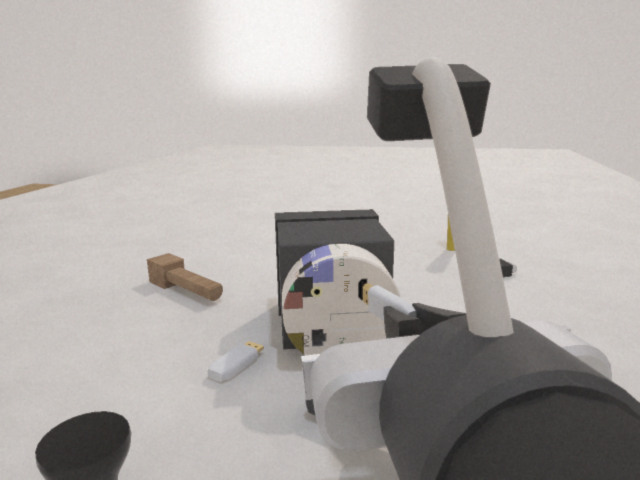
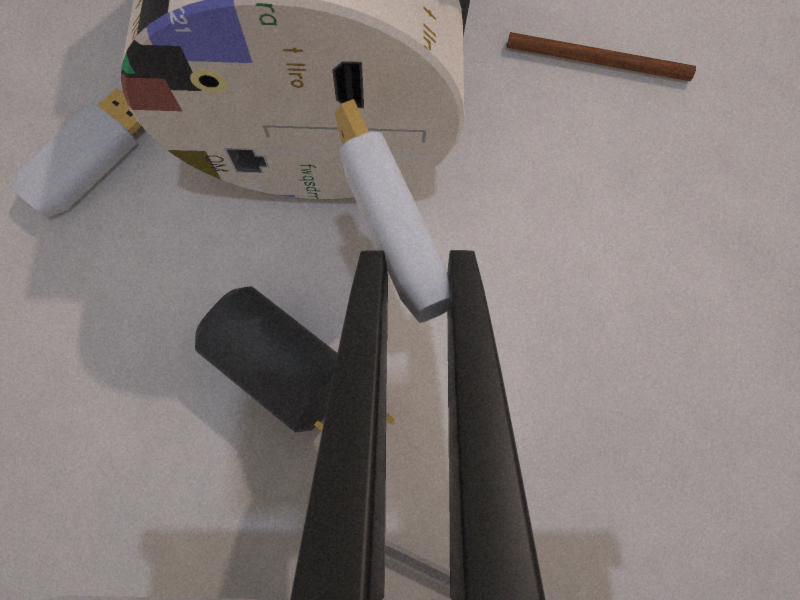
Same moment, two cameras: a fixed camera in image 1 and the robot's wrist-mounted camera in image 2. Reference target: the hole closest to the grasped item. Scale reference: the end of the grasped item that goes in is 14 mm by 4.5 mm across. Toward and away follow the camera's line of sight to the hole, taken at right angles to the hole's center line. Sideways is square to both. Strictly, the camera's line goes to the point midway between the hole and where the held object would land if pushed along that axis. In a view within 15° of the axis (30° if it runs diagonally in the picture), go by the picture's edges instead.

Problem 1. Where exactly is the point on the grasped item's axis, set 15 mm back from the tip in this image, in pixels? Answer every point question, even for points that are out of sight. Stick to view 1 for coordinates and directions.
[379, 302]

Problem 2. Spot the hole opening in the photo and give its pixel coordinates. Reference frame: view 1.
[362, 289]

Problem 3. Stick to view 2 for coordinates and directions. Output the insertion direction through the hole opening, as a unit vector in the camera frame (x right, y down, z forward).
[0.02, -0.96, 0.28]

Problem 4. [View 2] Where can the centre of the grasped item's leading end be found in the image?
[346, 121]

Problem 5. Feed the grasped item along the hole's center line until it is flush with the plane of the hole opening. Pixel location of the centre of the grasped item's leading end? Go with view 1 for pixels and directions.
[362, 287]

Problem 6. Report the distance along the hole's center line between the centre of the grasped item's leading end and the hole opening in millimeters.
9.8 mm

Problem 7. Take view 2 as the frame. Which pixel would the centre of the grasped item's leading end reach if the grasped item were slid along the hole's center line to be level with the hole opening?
[348, 82]

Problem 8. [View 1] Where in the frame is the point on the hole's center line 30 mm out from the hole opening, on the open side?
[371, 309]

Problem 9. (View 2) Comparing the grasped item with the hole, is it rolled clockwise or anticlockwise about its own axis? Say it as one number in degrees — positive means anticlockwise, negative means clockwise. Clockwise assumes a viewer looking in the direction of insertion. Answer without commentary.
3

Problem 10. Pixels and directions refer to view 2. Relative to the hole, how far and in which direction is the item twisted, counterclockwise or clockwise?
It's twisted 3° counterclockwise.

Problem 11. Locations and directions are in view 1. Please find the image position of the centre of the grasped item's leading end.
[365, 293]

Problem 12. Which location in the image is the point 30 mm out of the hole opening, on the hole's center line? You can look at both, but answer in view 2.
[342, 211]

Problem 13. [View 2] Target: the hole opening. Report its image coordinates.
[348, 85]

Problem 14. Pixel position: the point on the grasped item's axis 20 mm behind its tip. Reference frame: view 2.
[383, 201]
